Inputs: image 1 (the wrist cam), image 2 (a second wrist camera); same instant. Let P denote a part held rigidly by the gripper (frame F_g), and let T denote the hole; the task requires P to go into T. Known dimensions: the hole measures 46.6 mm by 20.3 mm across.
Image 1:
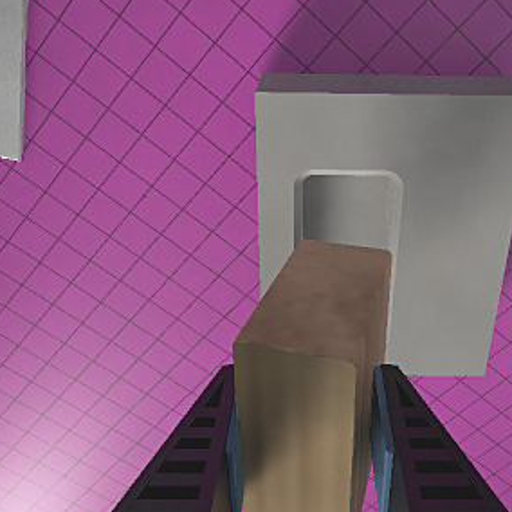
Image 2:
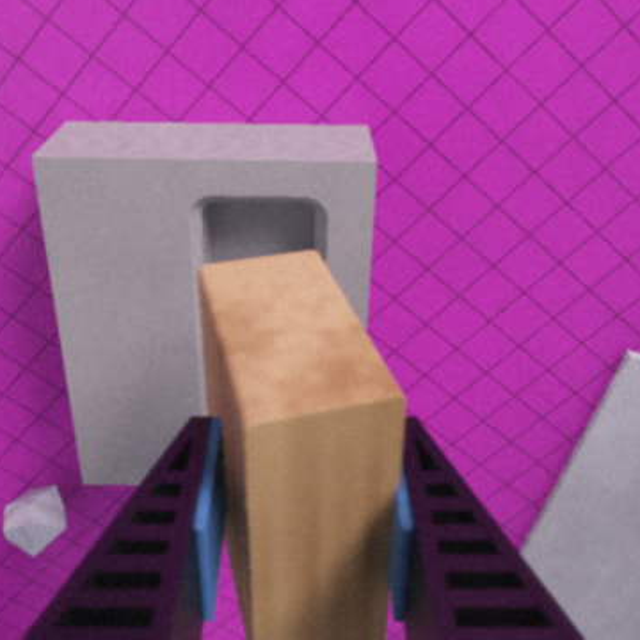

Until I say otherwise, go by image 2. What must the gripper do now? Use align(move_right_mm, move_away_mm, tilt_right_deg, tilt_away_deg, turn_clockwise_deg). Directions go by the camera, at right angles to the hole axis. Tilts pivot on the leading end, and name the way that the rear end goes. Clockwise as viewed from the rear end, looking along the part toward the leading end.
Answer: align(-1.4, 3.6, -16, 0, 1)

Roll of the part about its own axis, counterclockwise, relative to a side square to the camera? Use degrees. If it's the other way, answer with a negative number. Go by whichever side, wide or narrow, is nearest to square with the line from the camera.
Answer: -14.0

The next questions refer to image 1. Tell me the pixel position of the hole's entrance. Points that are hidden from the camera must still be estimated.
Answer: (344, 269)

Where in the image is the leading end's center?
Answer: (341, 340)

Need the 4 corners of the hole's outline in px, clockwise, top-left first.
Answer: (302, 177), (395, 179), (380, 348), (301, 347)

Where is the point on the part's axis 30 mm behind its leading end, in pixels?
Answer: (299, 453)

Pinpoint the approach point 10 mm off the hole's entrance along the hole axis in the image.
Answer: (347, 293)

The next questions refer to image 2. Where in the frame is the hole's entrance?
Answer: (259, 319)

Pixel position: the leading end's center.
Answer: (262, 378)

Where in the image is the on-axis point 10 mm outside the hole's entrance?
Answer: (256, 351)

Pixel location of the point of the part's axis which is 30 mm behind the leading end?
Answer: (317, 532)

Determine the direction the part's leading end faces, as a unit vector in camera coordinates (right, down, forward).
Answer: [-0.27, -0.43, 0.86]

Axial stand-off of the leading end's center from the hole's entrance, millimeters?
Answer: 21.9 mm

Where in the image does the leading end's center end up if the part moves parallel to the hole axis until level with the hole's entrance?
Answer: (268, 304)

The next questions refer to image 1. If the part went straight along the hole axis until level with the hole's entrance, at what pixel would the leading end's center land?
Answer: (337, 282)

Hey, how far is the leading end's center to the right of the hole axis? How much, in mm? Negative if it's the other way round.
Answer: -2.1

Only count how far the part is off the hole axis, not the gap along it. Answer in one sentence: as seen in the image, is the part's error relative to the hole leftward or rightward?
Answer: Its error is leftward.
